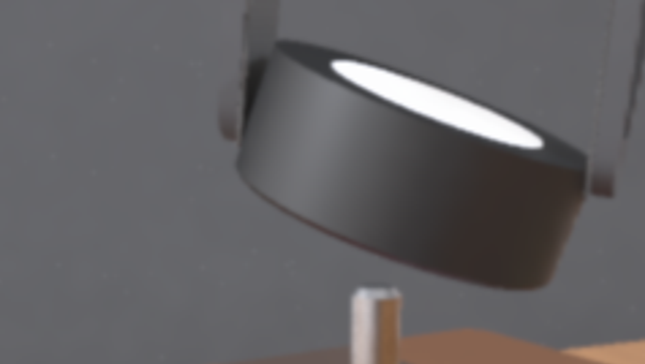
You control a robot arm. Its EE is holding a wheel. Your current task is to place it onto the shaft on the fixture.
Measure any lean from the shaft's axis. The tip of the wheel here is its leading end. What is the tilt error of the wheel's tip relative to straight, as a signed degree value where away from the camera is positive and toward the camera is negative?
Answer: +4°
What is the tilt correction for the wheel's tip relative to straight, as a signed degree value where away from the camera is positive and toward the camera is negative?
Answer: -4°
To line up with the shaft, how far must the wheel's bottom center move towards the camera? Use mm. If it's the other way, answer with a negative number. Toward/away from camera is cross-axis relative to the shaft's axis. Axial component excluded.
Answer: -12.5
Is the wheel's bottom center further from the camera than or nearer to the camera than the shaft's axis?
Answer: nearer
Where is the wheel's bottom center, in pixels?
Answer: (395, 224)
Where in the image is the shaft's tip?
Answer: (376, 286)
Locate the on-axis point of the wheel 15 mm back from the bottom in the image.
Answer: (432, 121)
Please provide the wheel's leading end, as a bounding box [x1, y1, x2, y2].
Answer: [234, 159, 549, 293]
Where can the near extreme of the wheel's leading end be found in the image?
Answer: (391, 262)
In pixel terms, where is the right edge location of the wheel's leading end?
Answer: (549, 279)
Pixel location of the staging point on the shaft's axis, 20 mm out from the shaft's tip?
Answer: (378, 149)
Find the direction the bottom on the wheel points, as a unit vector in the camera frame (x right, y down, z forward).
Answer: [-0.36, 0.89, 0.28]
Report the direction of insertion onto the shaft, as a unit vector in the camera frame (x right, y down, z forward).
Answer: [-0.04, 0.97, 0.26]
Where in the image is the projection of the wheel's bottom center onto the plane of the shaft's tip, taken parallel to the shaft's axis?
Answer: (393, 303)
